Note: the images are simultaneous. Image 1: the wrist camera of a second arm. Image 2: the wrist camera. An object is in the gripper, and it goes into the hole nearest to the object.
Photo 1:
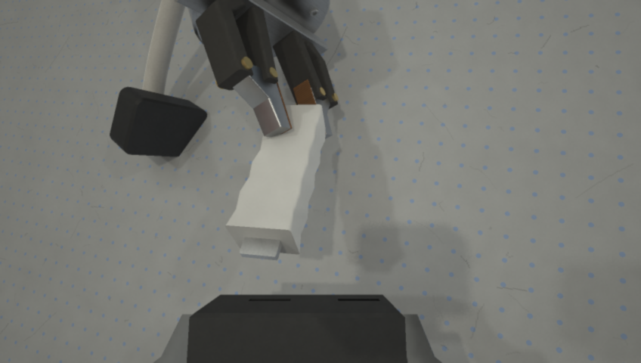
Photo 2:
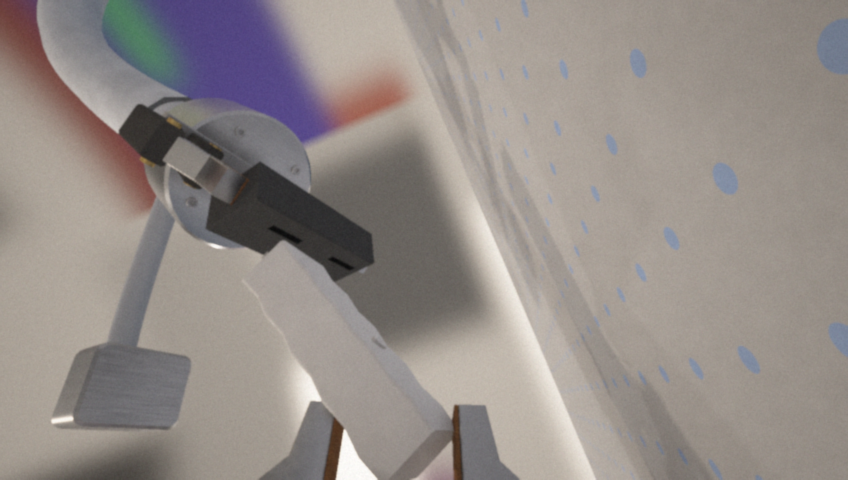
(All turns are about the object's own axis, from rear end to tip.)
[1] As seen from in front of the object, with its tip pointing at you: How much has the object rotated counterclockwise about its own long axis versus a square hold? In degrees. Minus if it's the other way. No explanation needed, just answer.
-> -26

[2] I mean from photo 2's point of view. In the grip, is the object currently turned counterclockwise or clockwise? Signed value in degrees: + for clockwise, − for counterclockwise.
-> -26

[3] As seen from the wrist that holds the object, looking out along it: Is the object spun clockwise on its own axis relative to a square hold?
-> No

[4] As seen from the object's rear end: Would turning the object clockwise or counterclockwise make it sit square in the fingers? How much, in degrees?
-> Clockwise, 26°
